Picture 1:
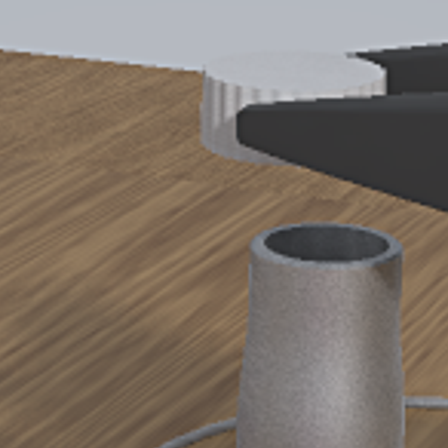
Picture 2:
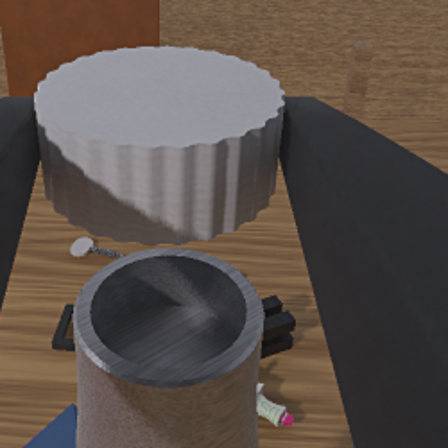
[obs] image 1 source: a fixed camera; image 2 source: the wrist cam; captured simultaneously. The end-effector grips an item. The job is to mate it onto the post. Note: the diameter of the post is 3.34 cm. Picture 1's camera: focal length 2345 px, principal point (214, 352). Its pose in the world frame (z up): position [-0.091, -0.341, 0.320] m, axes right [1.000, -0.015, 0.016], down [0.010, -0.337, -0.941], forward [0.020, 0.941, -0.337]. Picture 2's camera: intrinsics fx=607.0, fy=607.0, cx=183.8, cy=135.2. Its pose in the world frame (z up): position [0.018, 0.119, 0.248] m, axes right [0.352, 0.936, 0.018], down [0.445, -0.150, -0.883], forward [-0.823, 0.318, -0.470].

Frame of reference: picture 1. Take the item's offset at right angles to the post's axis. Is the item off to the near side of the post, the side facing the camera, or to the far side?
far

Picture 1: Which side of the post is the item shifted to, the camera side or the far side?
The far side, 1 mm.

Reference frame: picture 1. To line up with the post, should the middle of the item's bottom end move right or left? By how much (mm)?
8 mm right

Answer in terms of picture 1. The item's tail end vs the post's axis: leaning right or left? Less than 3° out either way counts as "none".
none

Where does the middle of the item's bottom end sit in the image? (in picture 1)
(291, 142)

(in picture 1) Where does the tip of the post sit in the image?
(326, 243)

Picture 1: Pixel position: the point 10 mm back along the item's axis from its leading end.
(293, 97)

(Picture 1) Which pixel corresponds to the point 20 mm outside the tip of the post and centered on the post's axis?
(329, 154)

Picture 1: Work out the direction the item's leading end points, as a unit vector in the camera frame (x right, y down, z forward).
[-0.02, 0.94, 0.34]

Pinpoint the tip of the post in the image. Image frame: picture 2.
(168, 305)

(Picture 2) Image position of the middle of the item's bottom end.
(160, 173)

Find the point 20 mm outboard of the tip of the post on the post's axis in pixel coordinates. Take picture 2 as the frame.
(169, 211)

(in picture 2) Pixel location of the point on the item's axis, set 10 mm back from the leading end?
(160, 121)

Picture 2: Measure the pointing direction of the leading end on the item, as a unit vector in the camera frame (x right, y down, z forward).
[-0.02, 0.88, 0.47]

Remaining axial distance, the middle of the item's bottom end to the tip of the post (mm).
22 mm

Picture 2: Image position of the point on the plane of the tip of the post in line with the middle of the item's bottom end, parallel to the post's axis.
(160, 274)

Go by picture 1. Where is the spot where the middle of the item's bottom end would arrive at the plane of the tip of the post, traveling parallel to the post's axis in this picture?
(289, 241)
